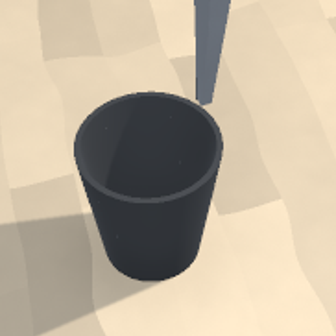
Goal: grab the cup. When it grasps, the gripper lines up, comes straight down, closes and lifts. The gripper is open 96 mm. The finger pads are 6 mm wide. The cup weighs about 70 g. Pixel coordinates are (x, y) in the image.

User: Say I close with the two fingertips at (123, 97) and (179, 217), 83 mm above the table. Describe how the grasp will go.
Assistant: It's held firmly, and lifts cleanly.
